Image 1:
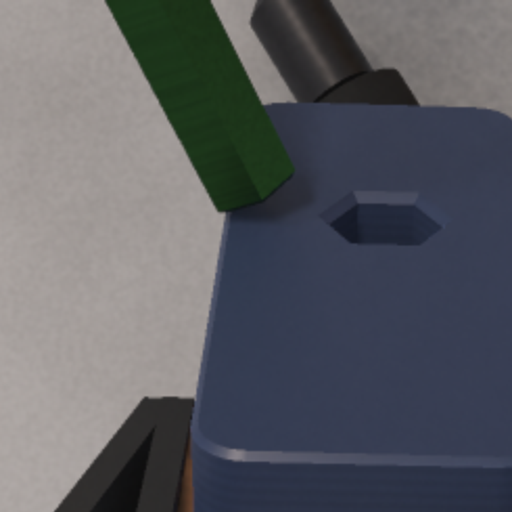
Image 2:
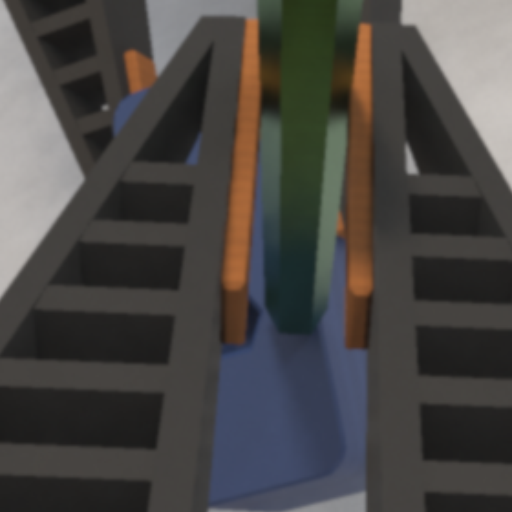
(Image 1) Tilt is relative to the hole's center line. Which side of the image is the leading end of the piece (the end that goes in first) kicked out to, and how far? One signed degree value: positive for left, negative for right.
-25°

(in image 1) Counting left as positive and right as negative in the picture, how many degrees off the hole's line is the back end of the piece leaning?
25°

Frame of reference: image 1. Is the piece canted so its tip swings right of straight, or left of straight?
Right

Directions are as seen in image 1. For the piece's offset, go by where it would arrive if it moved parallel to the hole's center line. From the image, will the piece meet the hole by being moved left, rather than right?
No

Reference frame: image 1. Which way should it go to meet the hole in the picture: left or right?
Right

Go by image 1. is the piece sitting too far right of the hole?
no

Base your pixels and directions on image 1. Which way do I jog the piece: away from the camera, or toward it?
toward

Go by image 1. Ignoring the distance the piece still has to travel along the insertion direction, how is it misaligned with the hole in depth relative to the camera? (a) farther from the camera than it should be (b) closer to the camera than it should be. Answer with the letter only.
a

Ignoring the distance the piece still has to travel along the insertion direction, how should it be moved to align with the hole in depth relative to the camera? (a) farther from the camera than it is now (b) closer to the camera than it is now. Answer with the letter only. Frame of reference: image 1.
b

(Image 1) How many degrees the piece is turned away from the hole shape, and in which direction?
13° clockwise

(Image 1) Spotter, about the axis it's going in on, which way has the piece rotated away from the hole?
Clockwise

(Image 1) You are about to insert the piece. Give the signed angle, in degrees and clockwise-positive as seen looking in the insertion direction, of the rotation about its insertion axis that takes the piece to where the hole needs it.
-13°
